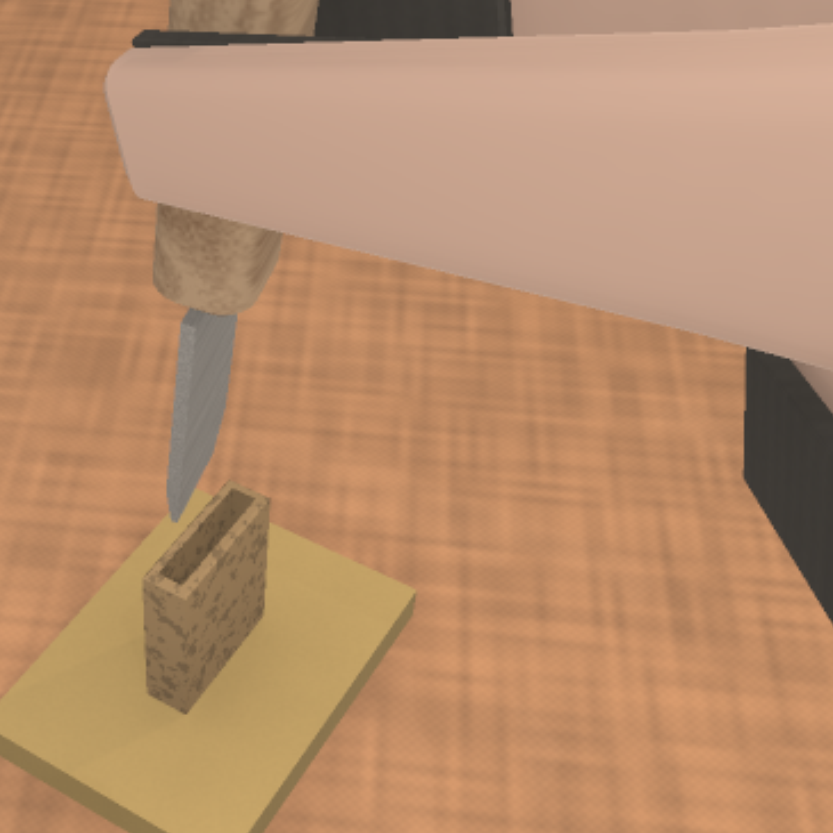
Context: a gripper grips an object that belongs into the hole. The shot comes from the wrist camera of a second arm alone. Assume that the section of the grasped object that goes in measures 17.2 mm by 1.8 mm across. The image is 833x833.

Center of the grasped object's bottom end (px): (192,486)
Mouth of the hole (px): (208,535)
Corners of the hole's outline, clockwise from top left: (232,488), (255,498), (181,585), (157,573)
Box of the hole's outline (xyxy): [157, 488, 255, 585]
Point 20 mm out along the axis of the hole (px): (209,430)
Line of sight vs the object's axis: 40°
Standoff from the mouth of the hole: 7 mm
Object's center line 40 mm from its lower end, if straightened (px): (192,245)
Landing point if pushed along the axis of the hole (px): (192,520)
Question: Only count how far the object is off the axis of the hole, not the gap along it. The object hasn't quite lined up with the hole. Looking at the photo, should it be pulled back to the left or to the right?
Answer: It should be pulled back to the right.
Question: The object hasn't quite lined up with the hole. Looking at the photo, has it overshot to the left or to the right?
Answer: It has overshot to the left.
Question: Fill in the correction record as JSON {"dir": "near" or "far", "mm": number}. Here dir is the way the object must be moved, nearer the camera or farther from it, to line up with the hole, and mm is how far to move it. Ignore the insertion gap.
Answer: {"dir": "near", "mm": 3}
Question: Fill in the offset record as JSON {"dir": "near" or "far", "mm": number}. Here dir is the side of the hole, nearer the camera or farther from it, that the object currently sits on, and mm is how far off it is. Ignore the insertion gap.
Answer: {"dir": "far", "mm": 3}
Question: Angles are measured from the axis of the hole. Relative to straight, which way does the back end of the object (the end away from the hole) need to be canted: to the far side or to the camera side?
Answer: Far side
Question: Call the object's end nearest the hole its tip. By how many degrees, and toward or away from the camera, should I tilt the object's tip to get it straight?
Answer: 5 degrees, toward the camera.
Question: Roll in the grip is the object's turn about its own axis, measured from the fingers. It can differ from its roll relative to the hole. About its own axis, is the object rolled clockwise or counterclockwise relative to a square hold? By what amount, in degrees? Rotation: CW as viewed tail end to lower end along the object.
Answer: Counterclockwise, 12°
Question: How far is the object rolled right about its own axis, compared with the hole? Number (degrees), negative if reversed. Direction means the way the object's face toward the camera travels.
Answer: 12
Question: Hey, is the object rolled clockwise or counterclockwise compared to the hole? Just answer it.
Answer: Counterclockwise
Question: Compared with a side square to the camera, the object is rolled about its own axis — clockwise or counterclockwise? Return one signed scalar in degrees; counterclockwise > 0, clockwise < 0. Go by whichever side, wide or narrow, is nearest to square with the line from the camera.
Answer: -16
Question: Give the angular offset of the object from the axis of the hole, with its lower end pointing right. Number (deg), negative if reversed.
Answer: -4
